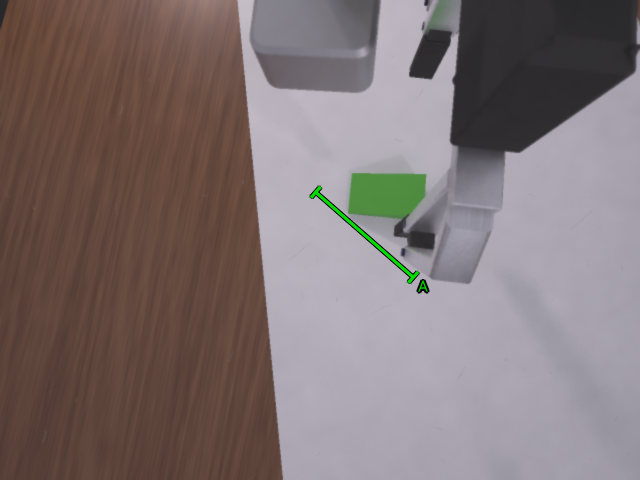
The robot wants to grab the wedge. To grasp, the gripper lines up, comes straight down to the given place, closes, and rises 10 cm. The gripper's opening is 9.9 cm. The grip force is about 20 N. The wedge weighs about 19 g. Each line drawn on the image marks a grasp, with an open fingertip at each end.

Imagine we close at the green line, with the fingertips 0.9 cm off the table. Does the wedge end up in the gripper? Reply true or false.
false
